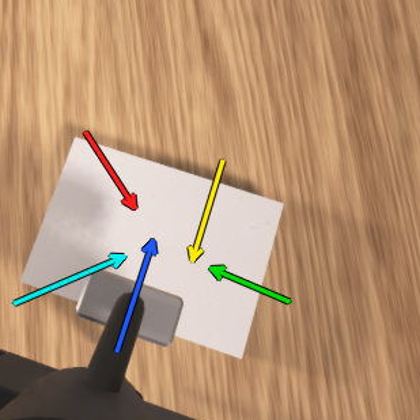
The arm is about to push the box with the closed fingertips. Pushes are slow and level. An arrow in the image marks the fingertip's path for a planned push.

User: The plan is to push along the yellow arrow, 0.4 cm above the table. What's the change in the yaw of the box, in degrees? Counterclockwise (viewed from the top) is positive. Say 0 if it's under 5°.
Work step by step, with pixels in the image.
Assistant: The push goes from (222, 161) to (192, 259).
In the image, it goes mostly down.
The center of mass is at (153, 244).
The push's line passes right of the center of mass.
Pushing down, right of the center of mass, turns it clockwise.
Answer: -23
